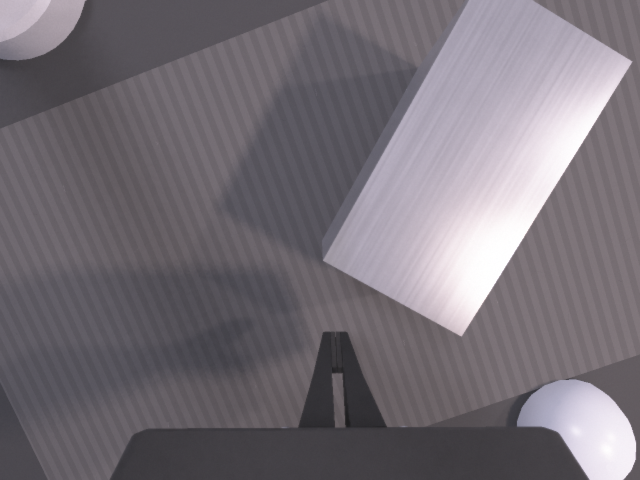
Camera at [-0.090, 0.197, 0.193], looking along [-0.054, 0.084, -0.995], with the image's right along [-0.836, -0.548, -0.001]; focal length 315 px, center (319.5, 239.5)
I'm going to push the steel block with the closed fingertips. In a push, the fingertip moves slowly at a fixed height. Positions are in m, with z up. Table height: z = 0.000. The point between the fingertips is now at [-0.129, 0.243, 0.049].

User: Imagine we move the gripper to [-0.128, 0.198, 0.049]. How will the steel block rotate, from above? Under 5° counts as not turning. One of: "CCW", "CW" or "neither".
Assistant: neither

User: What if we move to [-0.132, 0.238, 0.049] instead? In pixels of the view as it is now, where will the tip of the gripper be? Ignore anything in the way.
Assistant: [345, 329]

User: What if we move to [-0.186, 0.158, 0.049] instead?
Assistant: [540, 252]

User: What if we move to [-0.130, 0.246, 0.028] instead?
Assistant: [331, 325]

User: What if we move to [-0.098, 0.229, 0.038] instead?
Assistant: [298, 271]

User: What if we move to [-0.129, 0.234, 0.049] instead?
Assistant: [345, 319]

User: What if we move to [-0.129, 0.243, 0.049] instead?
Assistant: [335, 334]

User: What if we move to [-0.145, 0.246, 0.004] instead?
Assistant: [350, 323]
